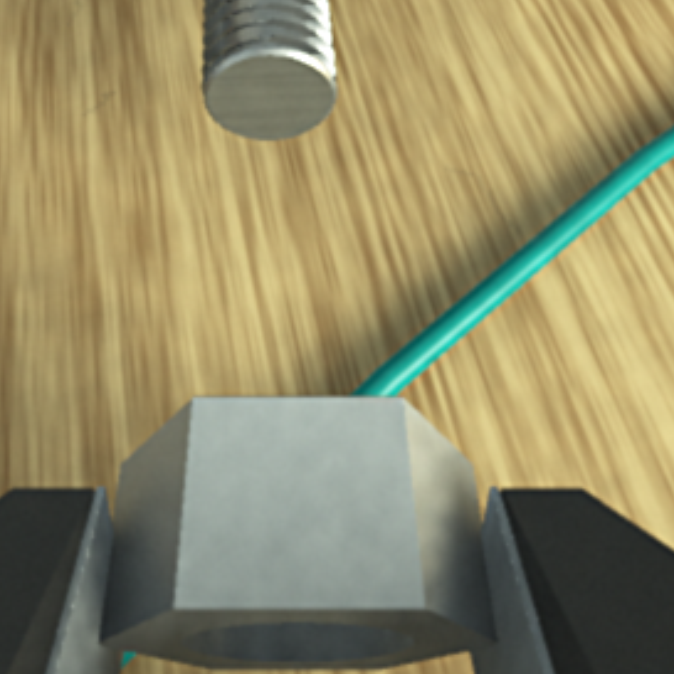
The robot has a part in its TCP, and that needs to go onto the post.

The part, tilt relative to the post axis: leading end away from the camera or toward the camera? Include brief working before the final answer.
If it were straight, the part would be seen about 76° from end-on
It's seen about 70° from end-on
Its back end leans 76 - 70 = 6° toward the camera, so its leading end points away from the camera
Answer: Away

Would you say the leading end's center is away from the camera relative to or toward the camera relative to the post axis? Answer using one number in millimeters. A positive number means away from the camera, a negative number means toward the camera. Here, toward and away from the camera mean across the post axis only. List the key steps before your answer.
Leading end at [296, 460], post at [270, 100]
Gap along the axis ≈ 40.8 mm
Pushed straight on, it lands at [277, 95]
Its miss has a component of 4.7 px toward the camera
Scale that way ≈ 5.94 px/mm
Offset = 4.7 / 5.94 = 0.8 mm
Answer: -0.8

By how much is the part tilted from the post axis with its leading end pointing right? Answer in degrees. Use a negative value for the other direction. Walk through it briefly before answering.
Leading end at [296, 460]
10 mm back along its center line: [297, 590]
If it were straight, that would be at [303, 592]
The difference has a component of 6.0 px left
At about 13.09 px/mm, that's 6.0 / 13.09 = 0.5 mm
Its back end leans asin(0.5 / 10) = 3° that way, so its leading end points right
Answer: 3

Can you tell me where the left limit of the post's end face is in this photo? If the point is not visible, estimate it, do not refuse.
[207, 103]

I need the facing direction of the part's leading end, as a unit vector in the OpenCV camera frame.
[0.00, -0.79, 0.62]

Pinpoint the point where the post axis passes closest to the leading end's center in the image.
[286, 463]

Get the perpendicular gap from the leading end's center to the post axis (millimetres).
1.2 mm
